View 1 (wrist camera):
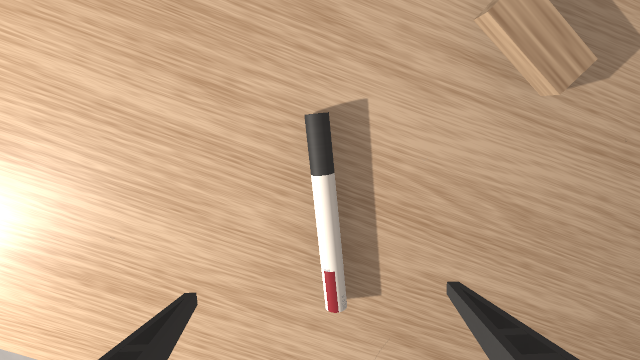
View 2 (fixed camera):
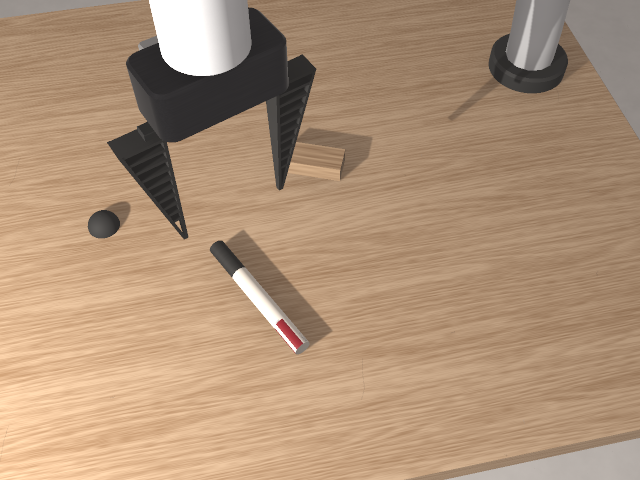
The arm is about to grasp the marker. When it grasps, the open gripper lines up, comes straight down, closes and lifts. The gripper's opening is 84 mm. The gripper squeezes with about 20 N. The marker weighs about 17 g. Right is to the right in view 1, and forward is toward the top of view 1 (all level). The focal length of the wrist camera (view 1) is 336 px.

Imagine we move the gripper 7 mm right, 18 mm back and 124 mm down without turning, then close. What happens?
It's held firmly, and lifts cleanly.

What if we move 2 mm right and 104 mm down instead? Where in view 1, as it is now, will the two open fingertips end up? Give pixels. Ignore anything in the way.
[255, 209] and [387, 204]

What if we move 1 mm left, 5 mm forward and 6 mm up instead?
[185, 294] and [450, 282]

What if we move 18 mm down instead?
[212, 273] and [429, 264]

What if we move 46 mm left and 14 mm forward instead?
[52, 260] and [310, 249]

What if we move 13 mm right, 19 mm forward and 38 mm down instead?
[254, 211] and [446, 203]

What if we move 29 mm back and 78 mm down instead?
[247, 270] and [391, 264]

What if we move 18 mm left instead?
[142, 298] and [393, 288]
